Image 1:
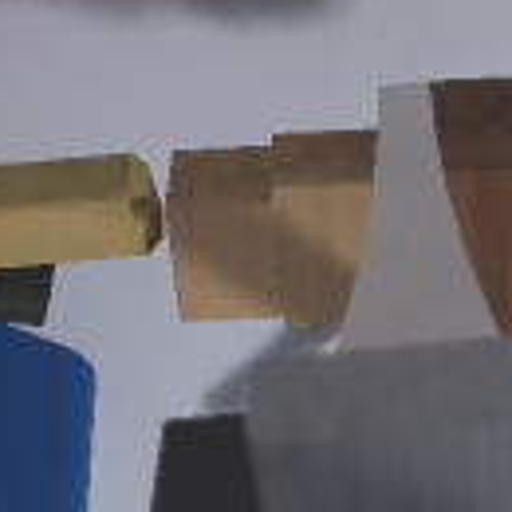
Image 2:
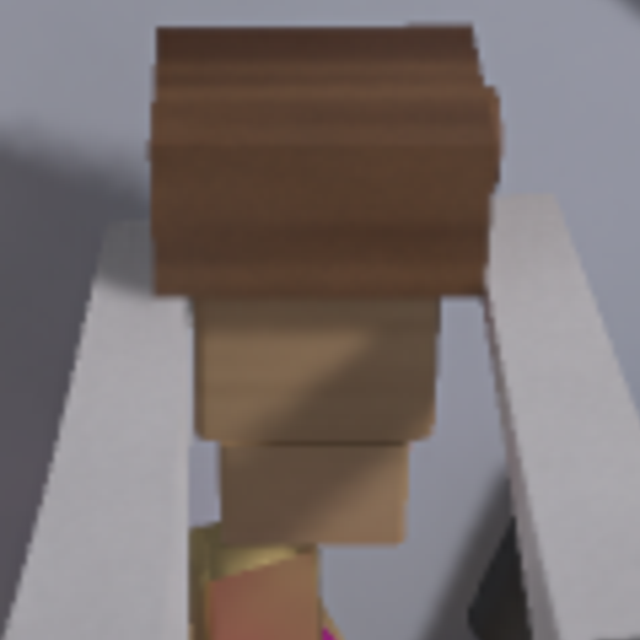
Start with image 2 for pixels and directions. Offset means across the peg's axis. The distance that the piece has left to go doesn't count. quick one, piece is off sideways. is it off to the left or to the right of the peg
to the right
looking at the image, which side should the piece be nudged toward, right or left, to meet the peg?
left
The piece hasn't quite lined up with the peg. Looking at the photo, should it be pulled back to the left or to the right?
It should be pulled back to the left.
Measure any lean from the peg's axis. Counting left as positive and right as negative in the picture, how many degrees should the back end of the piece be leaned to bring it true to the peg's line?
3°
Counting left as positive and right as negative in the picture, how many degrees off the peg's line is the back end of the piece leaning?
-3°
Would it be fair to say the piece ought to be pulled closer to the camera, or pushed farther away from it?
pulled
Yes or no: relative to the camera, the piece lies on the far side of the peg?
Yes
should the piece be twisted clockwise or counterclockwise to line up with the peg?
counterclockwise
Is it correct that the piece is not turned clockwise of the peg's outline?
No
